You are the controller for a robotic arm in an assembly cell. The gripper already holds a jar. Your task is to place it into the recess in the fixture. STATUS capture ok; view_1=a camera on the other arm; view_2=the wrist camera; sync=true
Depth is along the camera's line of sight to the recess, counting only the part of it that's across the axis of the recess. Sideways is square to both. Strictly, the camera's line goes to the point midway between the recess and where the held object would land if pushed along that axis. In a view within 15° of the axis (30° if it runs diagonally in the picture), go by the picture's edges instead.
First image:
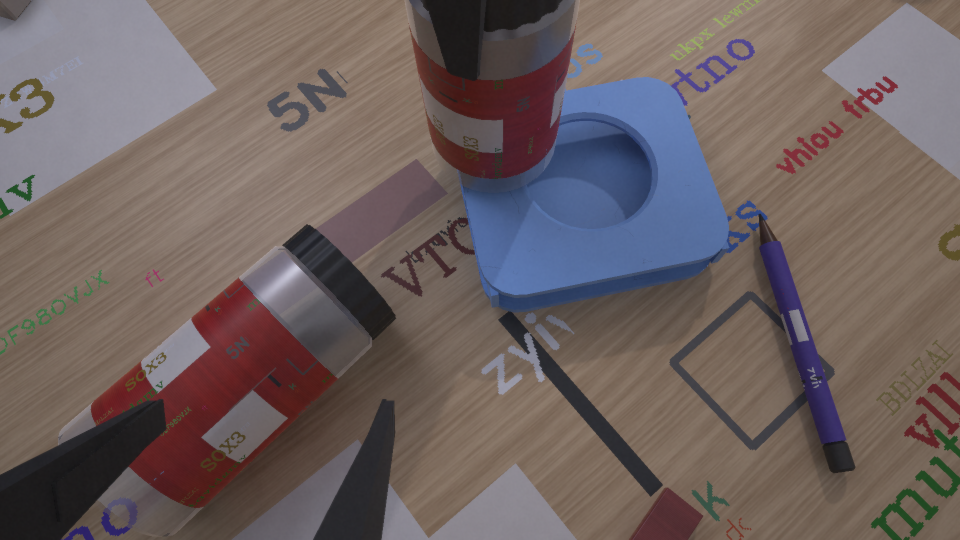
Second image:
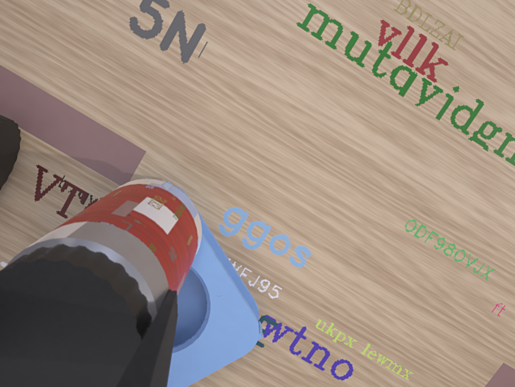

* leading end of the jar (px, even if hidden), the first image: (493, 139)
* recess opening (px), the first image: (588, 169)
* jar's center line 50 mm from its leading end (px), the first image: (493, 63)
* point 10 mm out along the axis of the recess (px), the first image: (591, 156)
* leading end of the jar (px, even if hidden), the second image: (150, 229)
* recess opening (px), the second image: (155, 305)
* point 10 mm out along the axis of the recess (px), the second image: (151, 313)
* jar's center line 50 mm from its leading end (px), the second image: (119, 266)
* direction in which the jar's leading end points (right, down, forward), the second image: [0.04, -0.22, 0.97]
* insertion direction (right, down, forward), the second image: [0.00, -0.19, 0.98]
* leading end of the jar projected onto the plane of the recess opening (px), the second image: (151, 227)
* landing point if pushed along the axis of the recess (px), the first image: (493, 142)
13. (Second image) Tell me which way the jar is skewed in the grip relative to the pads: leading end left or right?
right
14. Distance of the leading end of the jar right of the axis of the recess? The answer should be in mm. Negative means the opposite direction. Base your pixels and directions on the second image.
-22
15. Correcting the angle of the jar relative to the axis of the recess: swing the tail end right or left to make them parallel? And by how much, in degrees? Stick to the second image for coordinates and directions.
right, 1 deg
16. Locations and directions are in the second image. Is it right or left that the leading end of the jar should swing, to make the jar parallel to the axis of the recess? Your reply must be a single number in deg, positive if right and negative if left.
-1
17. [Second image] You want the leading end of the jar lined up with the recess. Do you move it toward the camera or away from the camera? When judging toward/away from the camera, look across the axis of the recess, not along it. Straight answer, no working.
away
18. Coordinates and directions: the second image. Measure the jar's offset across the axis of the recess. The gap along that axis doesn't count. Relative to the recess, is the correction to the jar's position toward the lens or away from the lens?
Away from the lens
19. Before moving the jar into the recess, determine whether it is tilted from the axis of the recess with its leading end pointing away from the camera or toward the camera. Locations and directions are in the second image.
toward
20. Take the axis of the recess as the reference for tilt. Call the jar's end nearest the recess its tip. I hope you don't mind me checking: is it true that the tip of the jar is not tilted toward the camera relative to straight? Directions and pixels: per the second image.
No
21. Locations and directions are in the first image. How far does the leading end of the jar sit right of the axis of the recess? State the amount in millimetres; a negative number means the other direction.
-41
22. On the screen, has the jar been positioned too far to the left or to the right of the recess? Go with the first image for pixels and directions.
It has been positioned too far to the left.
